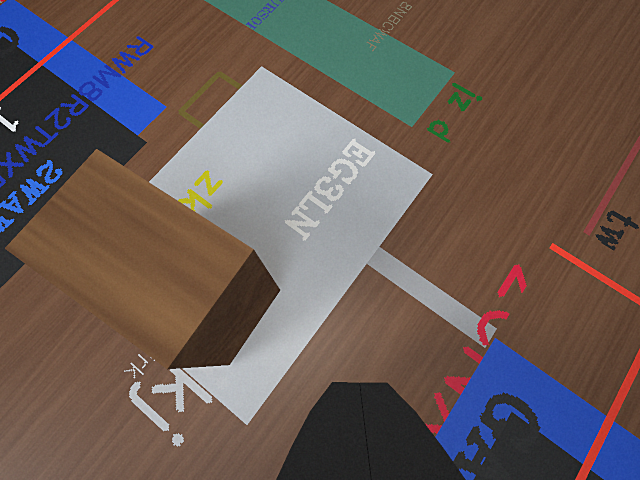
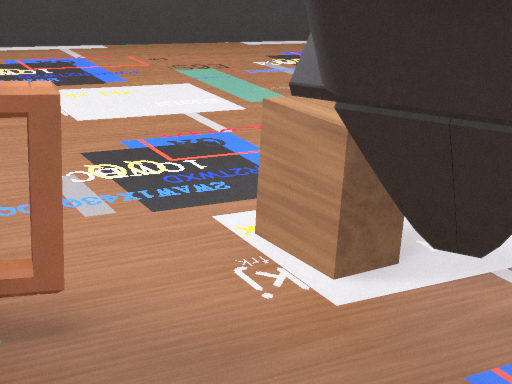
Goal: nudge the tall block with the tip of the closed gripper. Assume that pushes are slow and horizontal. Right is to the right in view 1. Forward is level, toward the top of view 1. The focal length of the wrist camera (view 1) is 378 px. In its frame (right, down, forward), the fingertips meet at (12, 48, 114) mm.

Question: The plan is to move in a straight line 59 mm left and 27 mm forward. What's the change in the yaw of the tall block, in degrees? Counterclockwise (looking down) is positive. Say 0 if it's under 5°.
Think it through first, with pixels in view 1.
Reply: The push goes from (358, 399) to (176, 309).
In view 1, it goes mostly left.
The center of mass is at (173, 274).
The push's line passes below the center of mass.
Pushing left, below the center of mass, turns it clockwise.
Answer: -26
